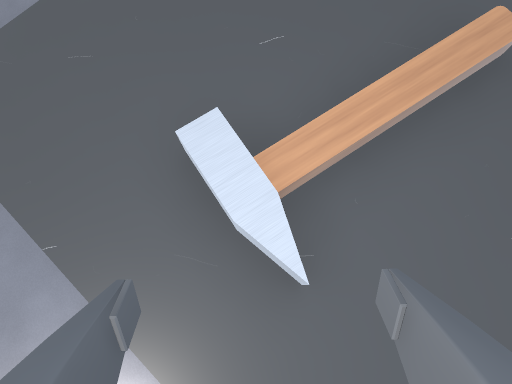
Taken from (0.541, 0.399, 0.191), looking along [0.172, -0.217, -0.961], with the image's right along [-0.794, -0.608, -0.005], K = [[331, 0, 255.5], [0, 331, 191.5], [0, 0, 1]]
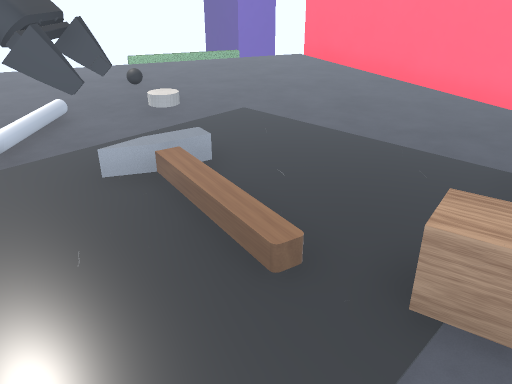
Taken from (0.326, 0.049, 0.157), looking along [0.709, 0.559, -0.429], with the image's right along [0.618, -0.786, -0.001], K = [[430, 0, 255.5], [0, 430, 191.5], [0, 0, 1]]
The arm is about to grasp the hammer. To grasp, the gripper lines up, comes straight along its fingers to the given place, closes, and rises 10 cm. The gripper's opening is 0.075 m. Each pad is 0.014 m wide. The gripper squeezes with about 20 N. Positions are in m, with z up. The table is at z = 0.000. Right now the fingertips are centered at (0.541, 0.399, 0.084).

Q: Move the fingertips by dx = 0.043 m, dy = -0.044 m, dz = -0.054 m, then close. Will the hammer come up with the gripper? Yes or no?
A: No

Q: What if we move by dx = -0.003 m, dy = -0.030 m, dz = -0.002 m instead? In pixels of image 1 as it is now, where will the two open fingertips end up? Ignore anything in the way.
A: (208, 225) and (431, 216)

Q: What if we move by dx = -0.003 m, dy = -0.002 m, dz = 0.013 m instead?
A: (133, 297) and (408, 286)

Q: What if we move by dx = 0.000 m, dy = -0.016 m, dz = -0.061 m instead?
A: (201, 266) and (351, 260)
